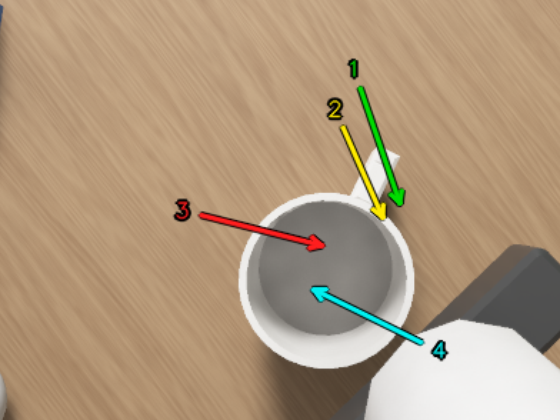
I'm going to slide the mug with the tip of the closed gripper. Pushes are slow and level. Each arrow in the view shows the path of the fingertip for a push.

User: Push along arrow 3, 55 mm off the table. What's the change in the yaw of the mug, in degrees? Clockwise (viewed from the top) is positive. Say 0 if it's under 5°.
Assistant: 18

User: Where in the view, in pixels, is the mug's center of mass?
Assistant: [331, 262]

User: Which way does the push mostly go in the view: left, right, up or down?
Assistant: right
